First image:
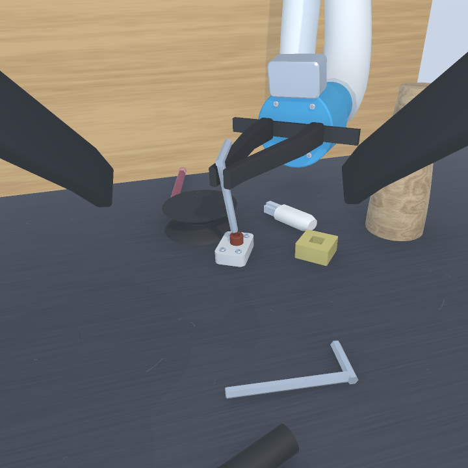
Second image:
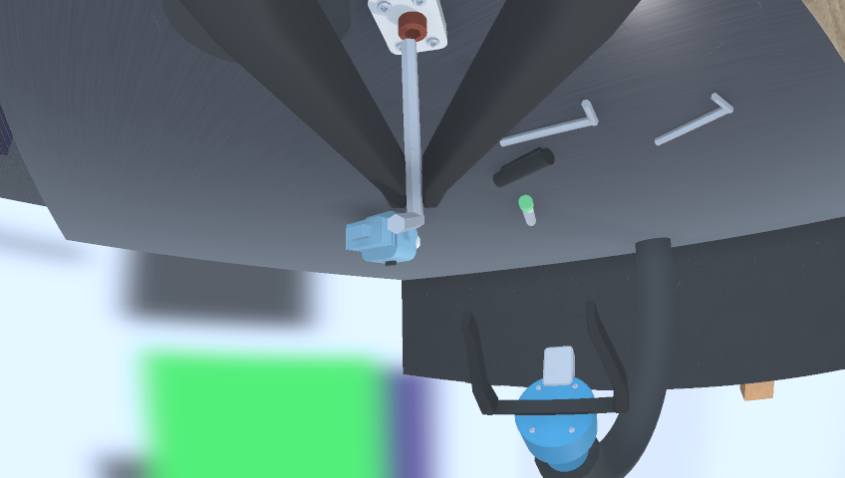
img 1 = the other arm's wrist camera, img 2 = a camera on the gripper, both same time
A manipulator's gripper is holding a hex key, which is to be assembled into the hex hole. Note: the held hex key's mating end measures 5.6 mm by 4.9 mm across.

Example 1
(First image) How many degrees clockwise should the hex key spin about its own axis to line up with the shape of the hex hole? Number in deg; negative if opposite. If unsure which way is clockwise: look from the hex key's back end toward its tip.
1
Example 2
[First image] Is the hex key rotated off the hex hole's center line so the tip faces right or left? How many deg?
right, 7°
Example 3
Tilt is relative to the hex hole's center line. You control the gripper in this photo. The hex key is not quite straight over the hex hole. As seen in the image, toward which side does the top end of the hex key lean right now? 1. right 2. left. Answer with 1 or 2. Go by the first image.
2
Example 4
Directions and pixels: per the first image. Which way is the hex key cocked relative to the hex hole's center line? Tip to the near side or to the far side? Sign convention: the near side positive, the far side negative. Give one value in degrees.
-15
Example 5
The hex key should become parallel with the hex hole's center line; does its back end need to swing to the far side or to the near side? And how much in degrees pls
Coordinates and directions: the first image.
far side, 15°
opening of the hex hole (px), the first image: (236, 234)
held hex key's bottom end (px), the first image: (234, 230)
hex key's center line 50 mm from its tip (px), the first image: (223, 178)
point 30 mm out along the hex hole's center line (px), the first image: (235, 198)
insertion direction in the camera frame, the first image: [0.03, 0.87, 0.49]
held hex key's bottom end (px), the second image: (408, 40)
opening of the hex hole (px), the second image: (412, 33)
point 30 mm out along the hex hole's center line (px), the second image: (413, 102)
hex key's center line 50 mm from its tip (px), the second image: (413, 179)
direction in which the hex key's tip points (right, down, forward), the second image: [-0.04, -1.00, -0.08]
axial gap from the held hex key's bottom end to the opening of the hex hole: 3.2 mm
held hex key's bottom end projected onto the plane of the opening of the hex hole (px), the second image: (408, 34)
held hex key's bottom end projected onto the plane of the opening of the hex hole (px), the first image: (234, 234)
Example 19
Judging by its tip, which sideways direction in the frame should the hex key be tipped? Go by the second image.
Right
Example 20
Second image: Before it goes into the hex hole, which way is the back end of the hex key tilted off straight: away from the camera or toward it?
The back end is tilted 16° away from the camera.
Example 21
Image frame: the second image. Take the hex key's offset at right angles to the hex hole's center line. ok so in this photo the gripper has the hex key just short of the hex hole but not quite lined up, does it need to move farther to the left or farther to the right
farther to the right
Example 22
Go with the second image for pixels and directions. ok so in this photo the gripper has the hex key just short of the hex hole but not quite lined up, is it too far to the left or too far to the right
too far to the left
